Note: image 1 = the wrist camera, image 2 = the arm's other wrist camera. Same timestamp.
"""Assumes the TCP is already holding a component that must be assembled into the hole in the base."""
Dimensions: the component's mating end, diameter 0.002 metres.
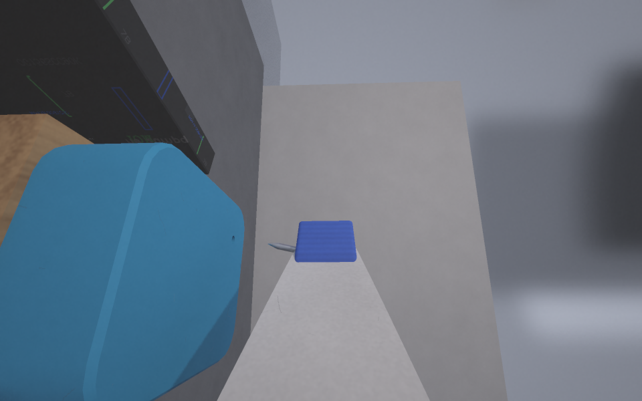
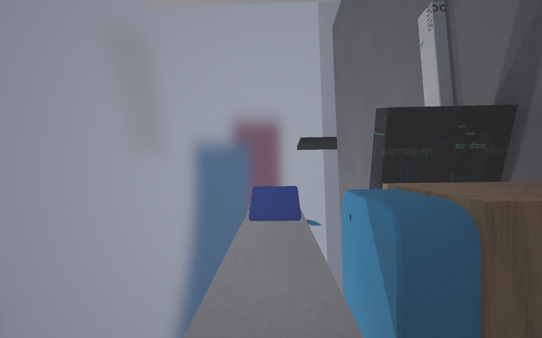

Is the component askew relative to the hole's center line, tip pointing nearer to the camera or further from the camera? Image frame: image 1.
Nearer
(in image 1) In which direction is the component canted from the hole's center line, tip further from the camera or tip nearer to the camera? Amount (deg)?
12 degrees nearer
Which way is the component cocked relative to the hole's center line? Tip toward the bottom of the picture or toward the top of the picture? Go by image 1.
Up
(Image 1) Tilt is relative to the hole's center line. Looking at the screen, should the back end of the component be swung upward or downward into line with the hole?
upward
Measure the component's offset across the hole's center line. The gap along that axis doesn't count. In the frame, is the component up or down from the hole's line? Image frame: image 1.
It's down from the line in the frame.
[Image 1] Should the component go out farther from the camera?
Yes
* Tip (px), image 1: (268, 243)
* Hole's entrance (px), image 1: (233, 239)
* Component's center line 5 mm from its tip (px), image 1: (284, 247)
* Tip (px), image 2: (321, 224)
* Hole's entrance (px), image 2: (350, 217)
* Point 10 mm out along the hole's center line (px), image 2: (324, 217)
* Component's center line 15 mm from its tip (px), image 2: (283, 217)
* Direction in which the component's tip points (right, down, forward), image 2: [0.96, 0.23, 0.16]
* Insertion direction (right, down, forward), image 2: [1.00, -0.01, -0.03]
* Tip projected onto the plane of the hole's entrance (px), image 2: (352, 224)
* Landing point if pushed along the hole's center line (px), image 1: (229, 244)
